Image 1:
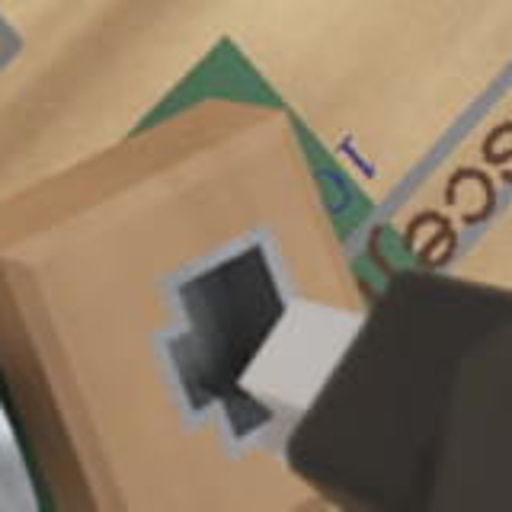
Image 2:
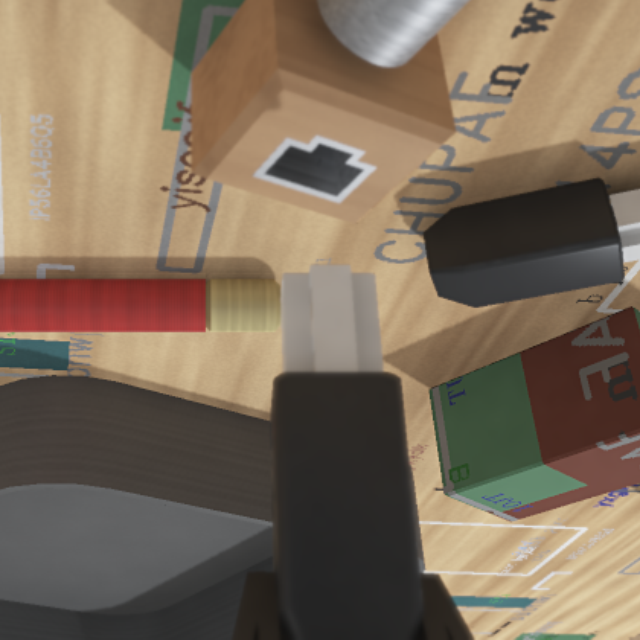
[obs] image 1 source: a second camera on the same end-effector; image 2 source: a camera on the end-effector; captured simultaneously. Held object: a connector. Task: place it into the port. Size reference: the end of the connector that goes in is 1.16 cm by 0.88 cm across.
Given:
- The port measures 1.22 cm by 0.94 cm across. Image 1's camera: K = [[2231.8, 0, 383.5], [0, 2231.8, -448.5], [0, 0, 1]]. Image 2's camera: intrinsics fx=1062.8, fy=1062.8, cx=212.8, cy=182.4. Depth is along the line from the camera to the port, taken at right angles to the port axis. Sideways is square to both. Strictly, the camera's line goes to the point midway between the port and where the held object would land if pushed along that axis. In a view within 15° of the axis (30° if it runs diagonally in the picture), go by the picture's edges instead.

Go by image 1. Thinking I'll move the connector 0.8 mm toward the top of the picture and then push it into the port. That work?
Not yet. Tilt the connector's back end 2.2 deg toward the bottom of the picture, pivoting on its tip. Roll it 28.2 deg clockwise, as seen from its back end. Then make that move, and guide it straight in.
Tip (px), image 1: [328, 391]
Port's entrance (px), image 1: [247, 340]
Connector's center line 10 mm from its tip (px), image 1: [391, 413]
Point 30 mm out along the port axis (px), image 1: [401, 410]
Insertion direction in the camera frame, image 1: [-0.38, 0.17, 0.91]
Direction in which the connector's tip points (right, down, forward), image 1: [-0.42, 0.19, 0.89]
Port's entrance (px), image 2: [314, 171]
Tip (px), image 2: [326, 284]
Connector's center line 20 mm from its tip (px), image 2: [335, 434]
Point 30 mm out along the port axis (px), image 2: [331, 365]
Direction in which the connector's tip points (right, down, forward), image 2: [0.01, -0.83, 0.56]
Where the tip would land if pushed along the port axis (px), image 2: [316, 167]
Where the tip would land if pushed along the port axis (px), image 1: [238, 348]
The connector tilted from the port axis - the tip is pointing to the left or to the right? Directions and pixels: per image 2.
Right
